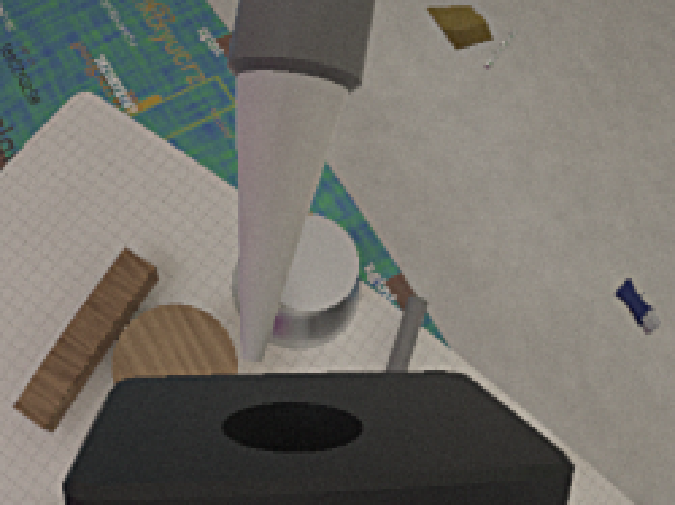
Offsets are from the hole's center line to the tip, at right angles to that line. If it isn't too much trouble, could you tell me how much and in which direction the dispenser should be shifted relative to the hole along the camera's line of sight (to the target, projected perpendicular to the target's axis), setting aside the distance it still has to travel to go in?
1.4 mm away from the camera
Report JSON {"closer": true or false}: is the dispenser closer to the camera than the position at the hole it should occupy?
{"closer": true}
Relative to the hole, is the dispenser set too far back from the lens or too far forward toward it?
Too far forward toward the lens, 1.4 mm.
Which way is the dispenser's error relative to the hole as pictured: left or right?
Left
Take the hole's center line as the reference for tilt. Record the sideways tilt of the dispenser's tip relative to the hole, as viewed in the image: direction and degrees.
Left, 7°
